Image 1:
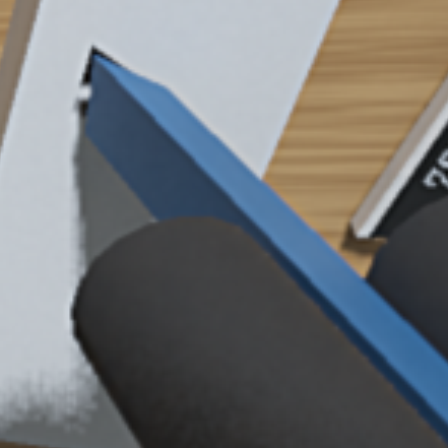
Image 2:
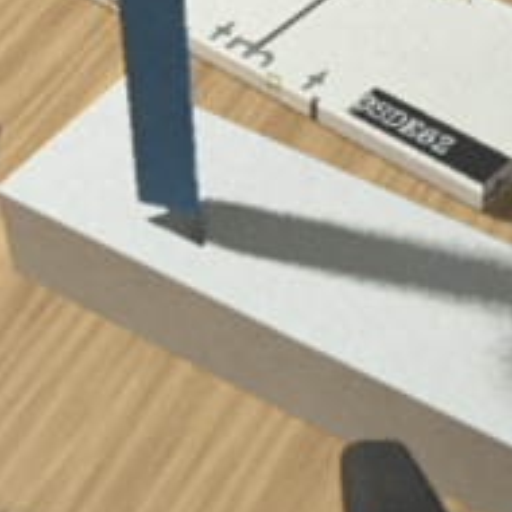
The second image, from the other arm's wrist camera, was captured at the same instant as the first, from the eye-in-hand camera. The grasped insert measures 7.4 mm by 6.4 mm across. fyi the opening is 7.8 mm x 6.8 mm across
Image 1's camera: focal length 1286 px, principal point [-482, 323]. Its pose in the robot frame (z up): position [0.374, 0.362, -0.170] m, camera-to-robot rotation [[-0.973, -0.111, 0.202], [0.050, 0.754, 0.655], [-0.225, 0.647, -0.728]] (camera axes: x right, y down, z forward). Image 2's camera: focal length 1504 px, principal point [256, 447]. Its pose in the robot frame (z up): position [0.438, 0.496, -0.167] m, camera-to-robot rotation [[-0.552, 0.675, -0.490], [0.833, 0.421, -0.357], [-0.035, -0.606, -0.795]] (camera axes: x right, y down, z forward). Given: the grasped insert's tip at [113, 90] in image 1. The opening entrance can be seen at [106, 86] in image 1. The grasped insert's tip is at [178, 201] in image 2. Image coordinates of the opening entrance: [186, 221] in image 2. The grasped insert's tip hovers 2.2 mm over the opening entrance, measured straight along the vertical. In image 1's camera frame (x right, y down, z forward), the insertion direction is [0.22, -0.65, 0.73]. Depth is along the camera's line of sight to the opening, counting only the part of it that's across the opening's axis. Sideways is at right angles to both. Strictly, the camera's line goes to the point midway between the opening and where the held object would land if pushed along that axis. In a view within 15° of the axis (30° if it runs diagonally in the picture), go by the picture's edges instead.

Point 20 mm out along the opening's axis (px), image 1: [135, 220]
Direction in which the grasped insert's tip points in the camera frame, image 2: [0.04, 0.79, 0.62]
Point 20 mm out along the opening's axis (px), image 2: [171, 66]
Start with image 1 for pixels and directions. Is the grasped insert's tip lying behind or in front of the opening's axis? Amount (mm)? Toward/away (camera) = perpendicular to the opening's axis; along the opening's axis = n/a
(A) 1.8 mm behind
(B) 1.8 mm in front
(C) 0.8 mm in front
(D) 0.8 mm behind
C
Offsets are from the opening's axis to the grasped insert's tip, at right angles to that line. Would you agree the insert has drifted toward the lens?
Yes
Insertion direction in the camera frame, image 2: [0.03, 0.61, 0.79]
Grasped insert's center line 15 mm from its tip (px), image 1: [184, 167]
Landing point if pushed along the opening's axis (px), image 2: [180, 217]
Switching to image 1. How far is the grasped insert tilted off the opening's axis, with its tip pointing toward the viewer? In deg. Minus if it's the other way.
-3
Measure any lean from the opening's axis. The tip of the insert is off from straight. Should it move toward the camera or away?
toward
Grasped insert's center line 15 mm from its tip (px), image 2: [167, 65]
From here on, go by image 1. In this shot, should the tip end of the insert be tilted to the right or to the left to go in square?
It should be tilted to the right.
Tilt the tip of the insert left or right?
Right
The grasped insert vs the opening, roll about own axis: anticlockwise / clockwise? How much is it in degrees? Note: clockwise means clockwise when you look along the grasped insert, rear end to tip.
7 degrees anticlockwise
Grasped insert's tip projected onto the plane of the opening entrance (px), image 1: [110, 77]
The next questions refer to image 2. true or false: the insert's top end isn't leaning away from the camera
false
